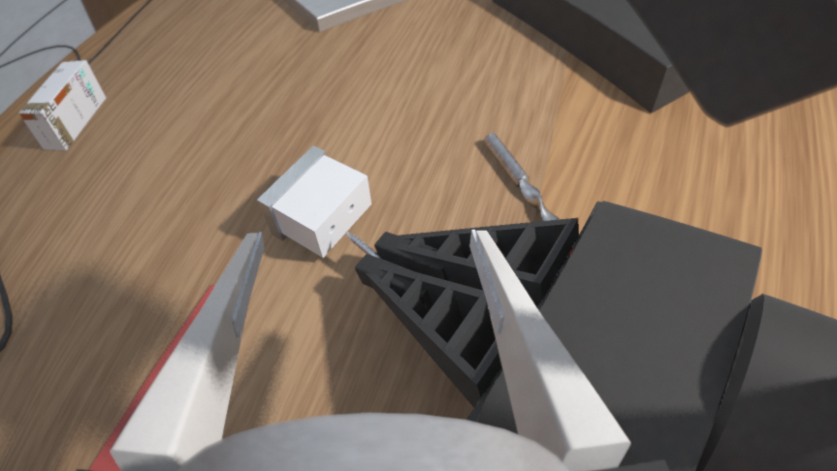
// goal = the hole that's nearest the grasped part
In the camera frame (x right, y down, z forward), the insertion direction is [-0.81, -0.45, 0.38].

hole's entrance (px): (332, 229)
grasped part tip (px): (345, 232)
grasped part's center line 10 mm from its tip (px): (364, 247)
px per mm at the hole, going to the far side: 1.2
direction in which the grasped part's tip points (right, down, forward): [-0.73, -0.59, 0.35]
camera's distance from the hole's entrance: 20.9 cm
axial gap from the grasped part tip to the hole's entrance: 6.5 mm
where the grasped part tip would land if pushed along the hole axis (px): (333, 225)
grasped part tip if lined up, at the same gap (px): (344, 236)
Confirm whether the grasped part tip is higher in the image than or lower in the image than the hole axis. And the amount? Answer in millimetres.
1.7 mm higher
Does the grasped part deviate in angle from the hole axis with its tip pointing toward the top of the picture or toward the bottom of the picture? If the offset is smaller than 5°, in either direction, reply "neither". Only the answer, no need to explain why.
up
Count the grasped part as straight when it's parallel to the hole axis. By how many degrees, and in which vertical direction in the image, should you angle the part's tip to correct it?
9.3° down
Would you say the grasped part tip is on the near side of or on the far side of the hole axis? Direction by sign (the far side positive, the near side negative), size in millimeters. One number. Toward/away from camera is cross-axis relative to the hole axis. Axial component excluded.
-1.0
